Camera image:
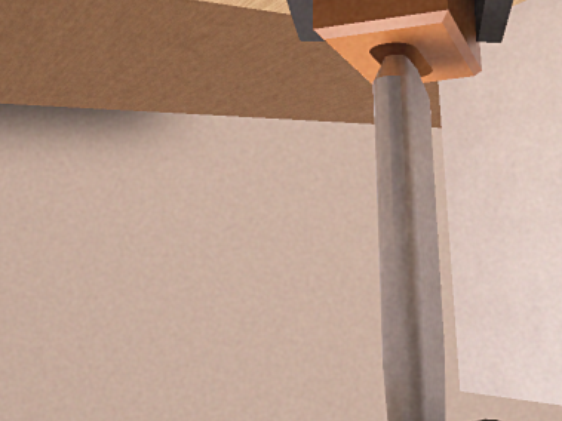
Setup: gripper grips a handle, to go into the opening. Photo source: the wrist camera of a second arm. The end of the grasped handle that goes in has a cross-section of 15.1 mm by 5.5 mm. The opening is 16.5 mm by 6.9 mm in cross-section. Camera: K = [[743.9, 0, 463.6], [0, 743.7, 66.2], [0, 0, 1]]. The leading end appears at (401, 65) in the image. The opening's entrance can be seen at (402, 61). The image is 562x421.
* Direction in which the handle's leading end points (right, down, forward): [-0.07, -0.94, 0.33]
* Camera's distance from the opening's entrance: 11.1 cm
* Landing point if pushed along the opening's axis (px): (400, 53)
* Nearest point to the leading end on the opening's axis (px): (402, 72)
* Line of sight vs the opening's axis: 70°
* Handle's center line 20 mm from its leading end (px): (407, 204)

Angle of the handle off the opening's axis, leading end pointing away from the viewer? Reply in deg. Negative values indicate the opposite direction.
0
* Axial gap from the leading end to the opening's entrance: 2 mm

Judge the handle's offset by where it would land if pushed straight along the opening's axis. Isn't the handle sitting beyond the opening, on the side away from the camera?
No
